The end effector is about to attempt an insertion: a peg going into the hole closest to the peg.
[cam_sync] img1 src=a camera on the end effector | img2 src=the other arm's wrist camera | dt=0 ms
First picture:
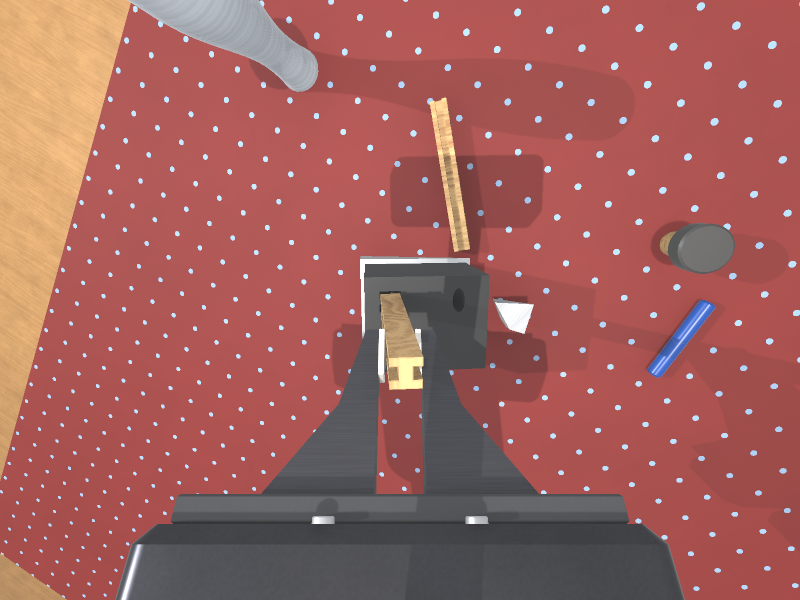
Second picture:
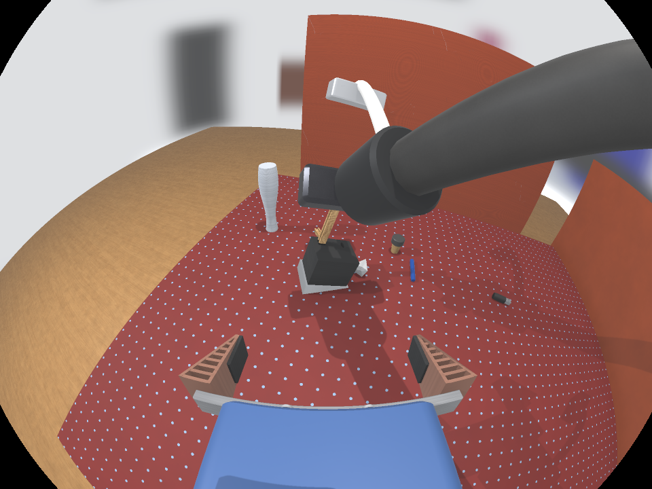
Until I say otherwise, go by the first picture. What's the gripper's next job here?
It's lined up and straight, so push it straight in.
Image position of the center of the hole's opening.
(390, 301)
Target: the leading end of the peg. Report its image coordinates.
(390, 302)
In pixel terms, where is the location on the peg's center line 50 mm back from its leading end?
(398, 337)
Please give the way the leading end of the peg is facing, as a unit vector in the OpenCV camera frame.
[-0.08, -0.22, 0.97]
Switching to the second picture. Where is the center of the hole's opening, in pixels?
(321, 242)
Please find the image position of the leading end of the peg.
(321, 241)
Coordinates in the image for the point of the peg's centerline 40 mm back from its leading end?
(331, 216)
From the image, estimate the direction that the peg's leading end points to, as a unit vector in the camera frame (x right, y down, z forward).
[-0.33, 0.77, 0.55]
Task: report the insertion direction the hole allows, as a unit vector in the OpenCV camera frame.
[-0.33, 0.77, 0.55]
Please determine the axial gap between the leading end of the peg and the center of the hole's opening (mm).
1.8 mm
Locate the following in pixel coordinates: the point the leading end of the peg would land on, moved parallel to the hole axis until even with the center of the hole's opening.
(321, 242)
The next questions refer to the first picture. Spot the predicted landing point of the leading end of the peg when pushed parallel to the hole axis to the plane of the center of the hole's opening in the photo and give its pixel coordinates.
(390, 302)
